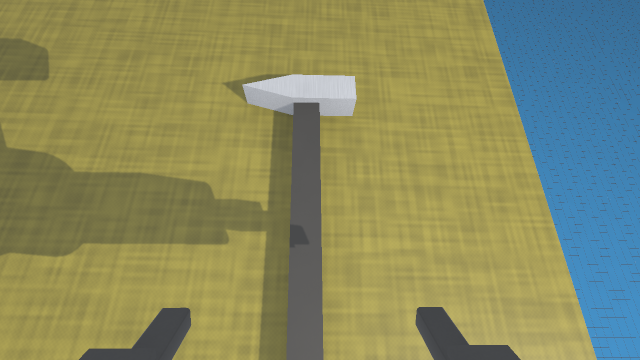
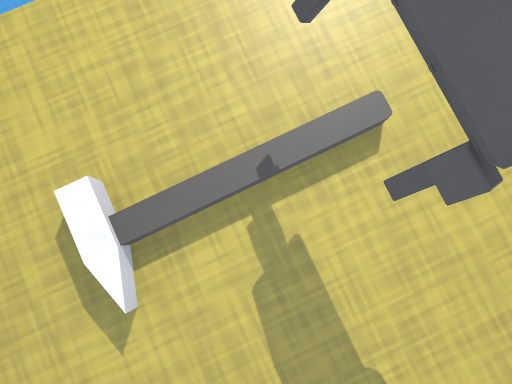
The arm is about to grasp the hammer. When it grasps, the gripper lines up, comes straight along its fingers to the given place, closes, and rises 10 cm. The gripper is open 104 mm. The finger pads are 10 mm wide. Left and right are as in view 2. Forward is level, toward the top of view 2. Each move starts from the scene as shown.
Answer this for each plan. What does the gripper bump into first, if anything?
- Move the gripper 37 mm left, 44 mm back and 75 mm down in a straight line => Nothing
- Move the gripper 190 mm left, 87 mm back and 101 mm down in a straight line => The table
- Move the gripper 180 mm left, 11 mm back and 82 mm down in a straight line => The hammer
